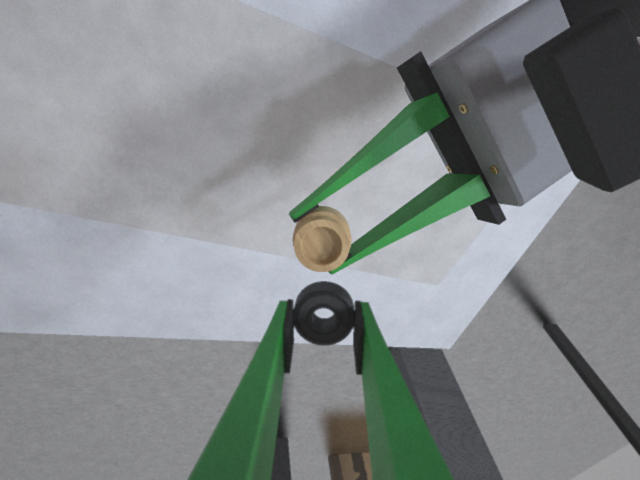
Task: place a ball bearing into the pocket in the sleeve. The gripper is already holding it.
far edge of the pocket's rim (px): (321, 265)
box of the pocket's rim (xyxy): [301, 227, 341, 264]
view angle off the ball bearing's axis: 28°
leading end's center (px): (324, 308)
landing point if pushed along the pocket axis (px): (325, 242)
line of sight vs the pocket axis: 19°
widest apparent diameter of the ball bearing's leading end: 59 px
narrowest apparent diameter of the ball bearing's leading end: 53 px
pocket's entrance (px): (321, 246)
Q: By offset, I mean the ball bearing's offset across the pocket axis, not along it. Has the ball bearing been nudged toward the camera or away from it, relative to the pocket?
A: Toward it
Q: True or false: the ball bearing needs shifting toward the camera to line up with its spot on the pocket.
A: False
